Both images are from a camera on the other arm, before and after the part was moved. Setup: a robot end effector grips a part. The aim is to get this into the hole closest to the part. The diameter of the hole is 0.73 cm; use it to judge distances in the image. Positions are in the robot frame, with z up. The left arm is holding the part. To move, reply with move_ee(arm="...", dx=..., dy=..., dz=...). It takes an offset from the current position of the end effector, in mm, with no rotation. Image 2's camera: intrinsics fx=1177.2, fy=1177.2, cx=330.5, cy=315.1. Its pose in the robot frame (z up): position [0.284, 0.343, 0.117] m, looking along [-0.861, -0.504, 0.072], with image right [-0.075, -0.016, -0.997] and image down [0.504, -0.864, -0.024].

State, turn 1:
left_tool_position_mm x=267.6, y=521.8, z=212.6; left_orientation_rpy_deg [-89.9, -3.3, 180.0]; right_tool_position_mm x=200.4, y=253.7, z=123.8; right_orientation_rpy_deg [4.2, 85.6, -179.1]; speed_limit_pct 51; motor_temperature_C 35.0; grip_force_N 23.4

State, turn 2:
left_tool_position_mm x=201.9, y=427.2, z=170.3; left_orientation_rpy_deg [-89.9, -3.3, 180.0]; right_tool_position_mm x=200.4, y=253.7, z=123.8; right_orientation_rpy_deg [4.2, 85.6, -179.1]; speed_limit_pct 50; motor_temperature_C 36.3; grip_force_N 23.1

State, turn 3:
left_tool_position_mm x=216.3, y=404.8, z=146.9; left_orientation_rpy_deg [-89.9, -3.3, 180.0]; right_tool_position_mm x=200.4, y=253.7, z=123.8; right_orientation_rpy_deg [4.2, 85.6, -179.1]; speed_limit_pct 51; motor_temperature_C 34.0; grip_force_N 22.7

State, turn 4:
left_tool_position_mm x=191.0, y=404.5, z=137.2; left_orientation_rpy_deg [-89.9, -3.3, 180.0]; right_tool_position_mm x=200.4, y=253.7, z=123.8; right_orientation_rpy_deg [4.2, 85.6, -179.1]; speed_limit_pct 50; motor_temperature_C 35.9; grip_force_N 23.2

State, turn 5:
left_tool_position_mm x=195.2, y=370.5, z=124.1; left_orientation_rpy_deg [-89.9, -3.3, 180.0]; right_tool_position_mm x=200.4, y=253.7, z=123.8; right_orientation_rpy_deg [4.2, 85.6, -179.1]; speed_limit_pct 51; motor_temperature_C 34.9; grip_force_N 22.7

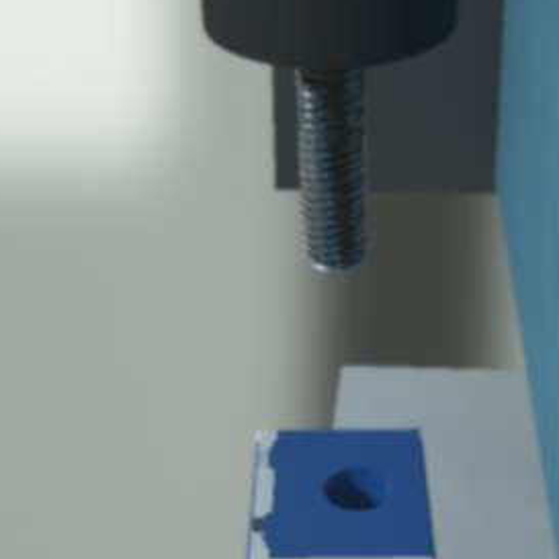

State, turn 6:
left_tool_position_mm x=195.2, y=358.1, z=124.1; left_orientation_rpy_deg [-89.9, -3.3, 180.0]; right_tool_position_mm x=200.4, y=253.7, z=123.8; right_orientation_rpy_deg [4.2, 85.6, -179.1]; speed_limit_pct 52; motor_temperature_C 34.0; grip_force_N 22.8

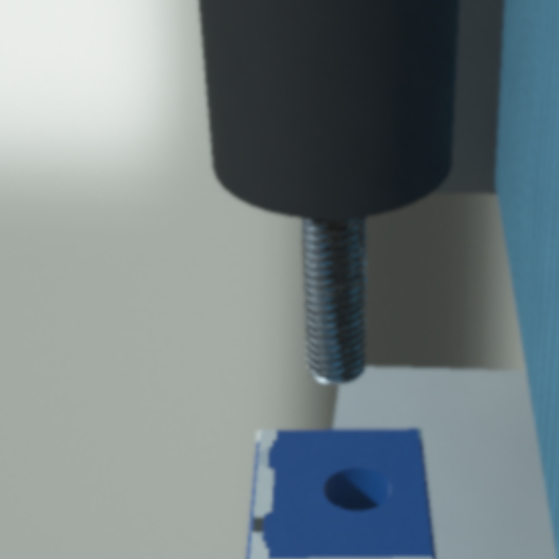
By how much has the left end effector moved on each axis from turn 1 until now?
x=-72.4, y=-163.7, z=-88.5
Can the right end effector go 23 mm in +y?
move_ee(arm="right", dx=0.0, dy=23.0, dz=0.0)
